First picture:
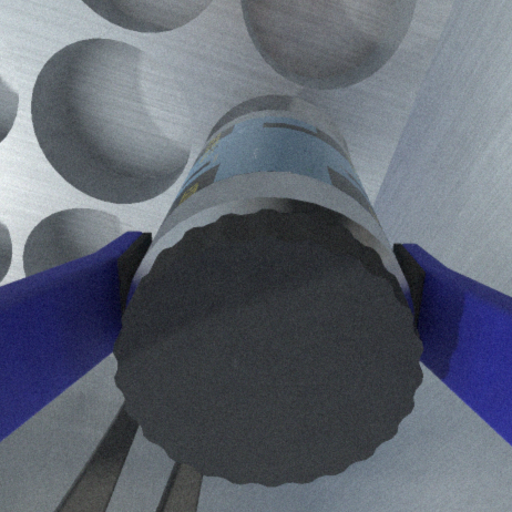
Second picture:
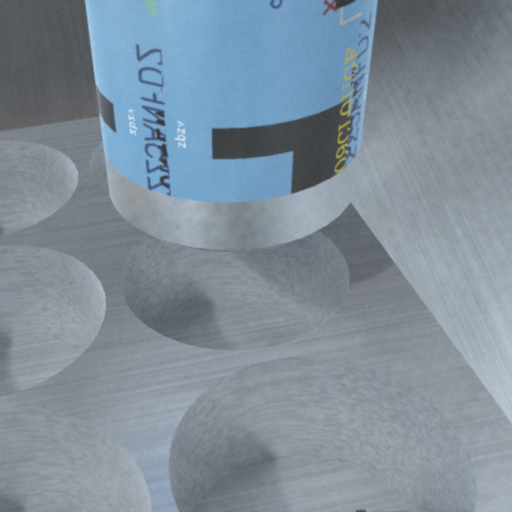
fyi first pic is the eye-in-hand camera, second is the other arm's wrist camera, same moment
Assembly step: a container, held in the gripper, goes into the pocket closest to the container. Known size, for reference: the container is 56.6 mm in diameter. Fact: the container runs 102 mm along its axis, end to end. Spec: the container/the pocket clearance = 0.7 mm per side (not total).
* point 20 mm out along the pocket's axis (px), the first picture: (275, 191)
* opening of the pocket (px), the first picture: (276, 175)
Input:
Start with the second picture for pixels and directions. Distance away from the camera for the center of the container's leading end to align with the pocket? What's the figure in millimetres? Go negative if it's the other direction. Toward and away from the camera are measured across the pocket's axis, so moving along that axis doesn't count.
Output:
0.1
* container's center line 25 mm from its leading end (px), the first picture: (273, 222)
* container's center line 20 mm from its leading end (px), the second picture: (230, 105)
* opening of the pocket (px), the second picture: (233, 271)
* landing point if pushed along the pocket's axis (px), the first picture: (274, 175)
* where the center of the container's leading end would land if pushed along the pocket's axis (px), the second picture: (231, 272)
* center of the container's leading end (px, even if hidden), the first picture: (274, 196)
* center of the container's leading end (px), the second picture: (230, 185)
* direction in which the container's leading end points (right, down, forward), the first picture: [-0.01, -0.51, 0.86]
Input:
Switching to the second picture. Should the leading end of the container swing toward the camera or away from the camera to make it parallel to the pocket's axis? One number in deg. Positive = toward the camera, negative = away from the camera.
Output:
0.0
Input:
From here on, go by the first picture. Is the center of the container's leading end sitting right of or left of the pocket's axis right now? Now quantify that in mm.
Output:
0.5 mm left
